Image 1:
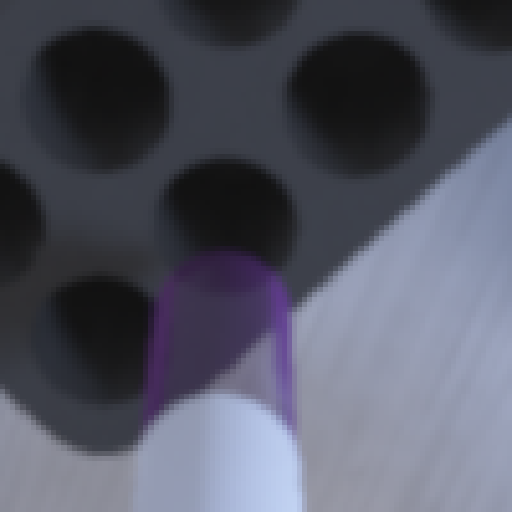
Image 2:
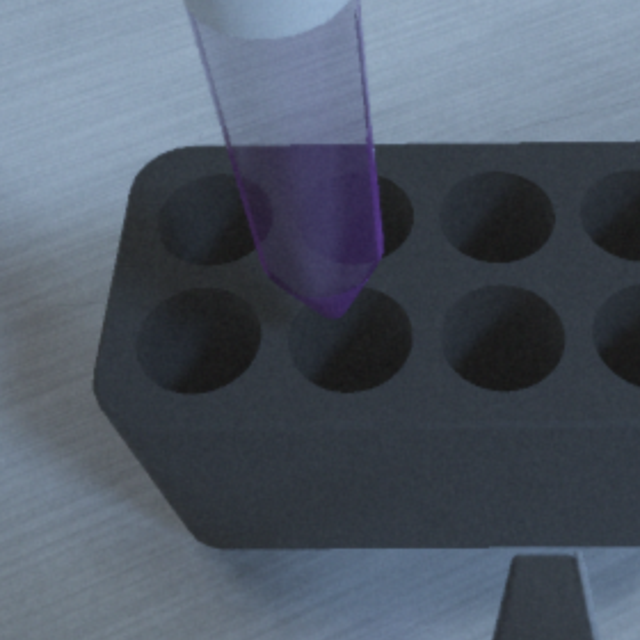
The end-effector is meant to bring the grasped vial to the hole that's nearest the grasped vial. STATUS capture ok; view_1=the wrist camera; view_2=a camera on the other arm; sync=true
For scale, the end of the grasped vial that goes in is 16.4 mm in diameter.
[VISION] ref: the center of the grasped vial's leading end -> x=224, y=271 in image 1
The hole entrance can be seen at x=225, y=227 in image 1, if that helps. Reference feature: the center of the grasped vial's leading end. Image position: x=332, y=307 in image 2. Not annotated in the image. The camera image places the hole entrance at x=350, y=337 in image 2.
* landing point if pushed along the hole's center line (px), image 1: x=225, y=242
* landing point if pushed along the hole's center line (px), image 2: x=340, y=346
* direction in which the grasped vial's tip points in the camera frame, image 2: [0.01, 0.48, 0.88]
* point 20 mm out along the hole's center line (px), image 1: x=223, y=281
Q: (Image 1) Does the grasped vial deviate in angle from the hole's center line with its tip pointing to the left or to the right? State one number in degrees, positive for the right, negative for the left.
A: 0
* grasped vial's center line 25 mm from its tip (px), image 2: x=311, y=194
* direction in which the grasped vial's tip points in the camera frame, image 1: [0.00, -0.45, 0.89]
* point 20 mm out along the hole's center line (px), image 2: x=337, y=262
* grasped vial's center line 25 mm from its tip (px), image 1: x=222, y=348
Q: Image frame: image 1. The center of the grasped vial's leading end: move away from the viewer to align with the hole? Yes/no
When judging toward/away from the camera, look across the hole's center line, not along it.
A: no
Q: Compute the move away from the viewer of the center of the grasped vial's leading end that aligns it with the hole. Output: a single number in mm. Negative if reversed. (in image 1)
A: -2
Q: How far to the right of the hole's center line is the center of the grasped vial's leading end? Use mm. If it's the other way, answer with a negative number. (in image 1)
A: 0
